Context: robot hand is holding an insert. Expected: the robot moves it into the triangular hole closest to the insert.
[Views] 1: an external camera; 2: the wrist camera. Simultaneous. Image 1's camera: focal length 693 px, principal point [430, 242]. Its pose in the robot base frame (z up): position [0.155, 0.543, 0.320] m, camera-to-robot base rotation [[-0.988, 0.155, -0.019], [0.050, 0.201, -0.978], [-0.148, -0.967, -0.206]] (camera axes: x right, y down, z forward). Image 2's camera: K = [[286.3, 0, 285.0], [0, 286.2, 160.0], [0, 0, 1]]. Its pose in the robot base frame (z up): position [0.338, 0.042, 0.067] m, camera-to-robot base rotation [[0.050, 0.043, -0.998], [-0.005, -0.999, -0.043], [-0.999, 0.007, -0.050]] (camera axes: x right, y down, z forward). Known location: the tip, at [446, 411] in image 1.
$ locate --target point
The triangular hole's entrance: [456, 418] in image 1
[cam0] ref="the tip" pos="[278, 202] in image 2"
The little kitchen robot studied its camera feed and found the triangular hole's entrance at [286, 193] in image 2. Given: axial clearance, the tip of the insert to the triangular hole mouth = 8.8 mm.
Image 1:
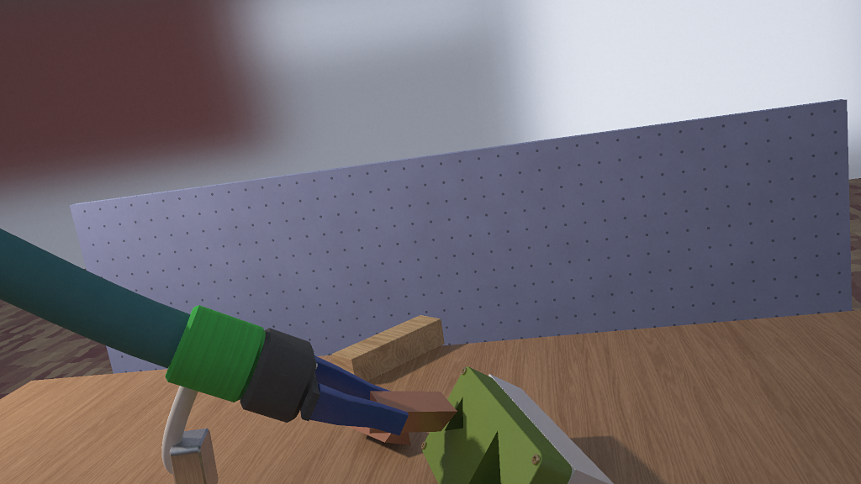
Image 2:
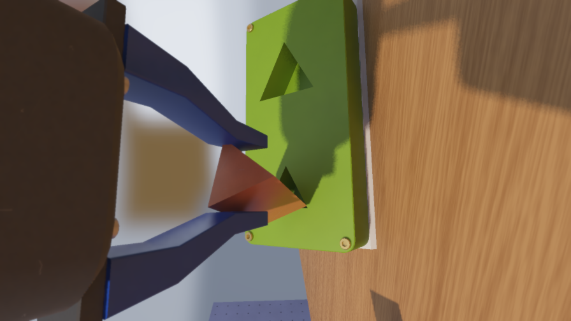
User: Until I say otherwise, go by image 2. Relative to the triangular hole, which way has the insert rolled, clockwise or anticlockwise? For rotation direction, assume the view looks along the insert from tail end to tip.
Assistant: Anticlockwise
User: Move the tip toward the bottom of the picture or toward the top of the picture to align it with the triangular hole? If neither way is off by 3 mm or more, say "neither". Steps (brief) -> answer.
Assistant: Tip at [278, 202], triangular hole at [286, 193]
Gap along the axis ≈ 8.8 mm
Pushed straight in, it lands at [286, 202]
Its miss has a component of 8.8 px toward the bottom of the picture
Scale that way ≈ 1.49 px/mm
Offset = 8.8 / 1.49 = 5.9 mm
So: Up
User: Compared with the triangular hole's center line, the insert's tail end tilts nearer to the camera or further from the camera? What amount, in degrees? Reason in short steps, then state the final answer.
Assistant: Tip at [278, 202]
50 mm back along its center line: [247, 181]
If it were straight, that would be at [220, 203]
The difference has a component of 21.6 px nearer to the camera
At about 1.44 px/mm, that's 21.6 / 1.44 = 15.0 mm
Its tail end leans asin(15.0 / 50) = 17° that way, so its tip points further from the camera
So: 17 deg nearer
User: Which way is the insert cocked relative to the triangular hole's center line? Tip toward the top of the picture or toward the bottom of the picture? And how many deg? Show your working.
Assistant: Tip at [278, 202]
50 mm back along its center line: [247, 181]
If it were straight, that would be at [220, 203]
The difference has a component of 21.8 px toward the top of the picture
At about 2.01 px/mm, that's 21.8 / 2.01 = 10.8 mm
Its tail end leans asin(10.8 / 50) = 12° that way, so its tip points toward the bottom of the picture
So: 12 deg down
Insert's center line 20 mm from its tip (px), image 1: [424, 411]
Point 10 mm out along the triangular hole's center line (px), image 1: [446, 413]
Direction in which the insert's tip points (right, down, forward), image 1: [0.89, 0.10, 0.45]
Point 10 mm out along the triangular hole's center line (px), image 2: [277, 193]
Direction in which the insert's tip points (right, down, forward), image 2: [0.28, 0.34, 0.90]
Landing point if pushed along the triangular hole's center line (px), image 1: [454, 415]
